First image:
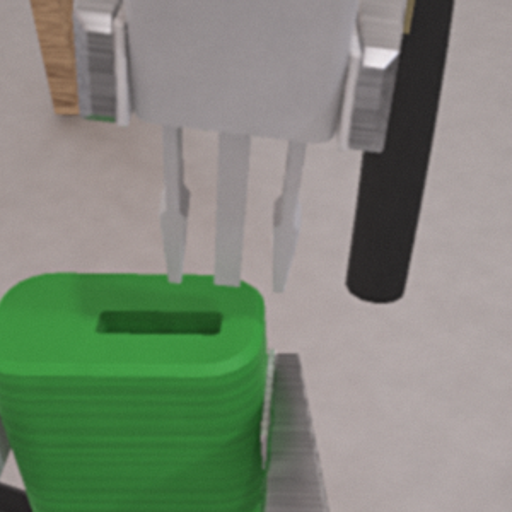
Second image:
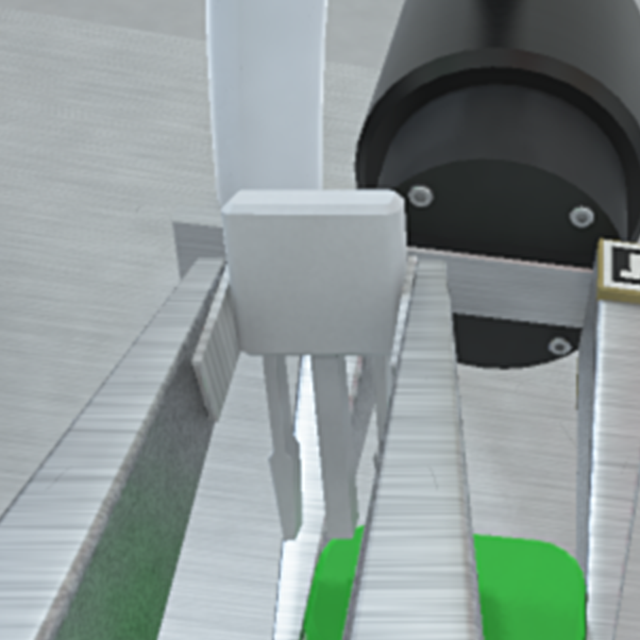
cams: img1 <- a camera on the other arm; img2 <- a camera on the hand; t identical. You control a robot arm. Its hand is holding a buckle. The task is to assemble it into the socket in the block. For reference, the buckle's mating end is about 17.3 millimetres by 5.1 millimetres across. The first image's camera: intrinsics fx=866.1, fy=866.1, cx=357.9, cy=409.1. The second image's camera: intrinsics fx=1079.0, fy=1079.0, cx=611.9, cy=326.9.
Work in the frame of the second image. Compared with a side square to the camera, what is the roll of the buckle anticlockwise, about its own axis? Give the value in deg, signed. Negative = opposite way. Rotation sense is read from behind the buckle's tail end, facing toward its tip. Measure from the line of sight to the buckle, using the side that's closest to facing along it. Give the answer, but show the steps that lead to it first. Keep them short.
Across its tip, its midline runs from [287, 531] to [400, 530]
Square to the camera, that would run from [285, 538] to [400, 523]
So it's rolled about 13° clockwise
So: -13
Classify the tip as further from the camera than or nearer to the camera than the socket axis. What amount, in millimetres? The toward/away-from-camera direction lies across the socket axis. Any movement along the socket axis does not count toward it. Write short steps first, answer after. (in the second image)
The second image: tip at [343, 530], socket at [416, 581]
The first image: tip at [228, 272], socket at [159, 322]
Let g be the gap along the axis, d the offset away from the second image's camera, and s the offset to the right in the second image
s ≈ -10.3 mm
In the second image it looks 6.6 mm out along the axis: 0.58 g + 0.81 d + 0.04 s = 6.6
In the first image it looks 5.5 mm out along the axis: 0.81 g - 0.59 d + 0.06 s = 5.5
Solving: g = 9.1 mm, d = 2.1 mm
So: further, 2.1 mm
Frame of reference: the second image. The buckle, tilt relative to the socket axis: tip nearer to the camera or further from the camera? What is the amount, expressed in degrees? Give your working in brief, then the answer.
Tip at [343, 530]
30 mm back along its center line: [325, 333]
If it were straight, that would be at [342, 376]
The difference has a component of 53.5 px further from the camera
At about 5.47 px/mm, that's 53.5 / 5.47 = 9.8 mm
Its tail end leans asin(9.8 / 30) = 19° that way, so its tip points nearer to the camera
So: nearer, 19°
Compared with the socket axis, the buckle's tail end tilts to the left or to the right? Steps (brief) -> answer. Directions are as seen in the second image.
Tip at [343, 530]
30 mm back along its center line: [325, 333]
If it were straight, that would be at [342, 376]
The difference has a component of 21.0 px to the left
At about 8.23 px/mm, that's 21.0 / 8.23 = 2.6 mm
Its tail end leans asin(2.6 / 30) = 5° that way, so its tip points to the right
So: left
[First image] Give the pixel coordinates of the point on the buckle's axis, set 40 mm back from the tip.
[241, 17]
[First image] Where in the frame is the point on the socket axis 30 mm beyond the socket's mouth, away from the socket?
[128, 122]
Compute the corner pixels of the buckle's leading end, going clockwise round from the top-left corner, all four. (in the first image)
[171, 252], [285, 263], [284, 293], [168, 282]
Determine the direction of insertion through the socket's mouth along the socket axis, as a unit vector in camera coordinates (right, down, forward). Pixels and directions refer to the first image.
[-0.03, 0.73, 0.68]
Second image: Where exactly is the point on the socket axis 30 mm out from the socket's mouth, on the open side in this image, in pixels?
[425, 441]
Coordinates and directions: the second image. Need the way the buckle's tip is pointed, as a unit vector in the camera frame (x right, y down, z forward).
[-0.02, 0.92, 0.39]
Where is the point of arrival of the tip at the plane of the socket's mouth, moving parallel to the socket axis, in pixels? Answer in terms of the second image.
[344, 570]
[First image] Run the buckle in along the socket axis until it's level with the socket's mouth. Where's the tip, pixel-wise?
[232, 326]
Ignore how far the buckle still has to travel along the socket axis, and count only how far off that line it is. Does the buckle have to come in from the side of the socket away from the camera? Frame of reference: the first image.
No
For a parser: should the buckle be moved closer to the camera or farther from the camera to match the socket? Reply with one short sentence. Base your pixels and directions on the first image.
It should be moved farther from the camera.
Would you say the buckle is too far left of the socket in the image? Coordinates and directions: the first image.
No
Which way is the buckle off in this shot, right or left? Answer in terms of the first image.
It's off to the right.
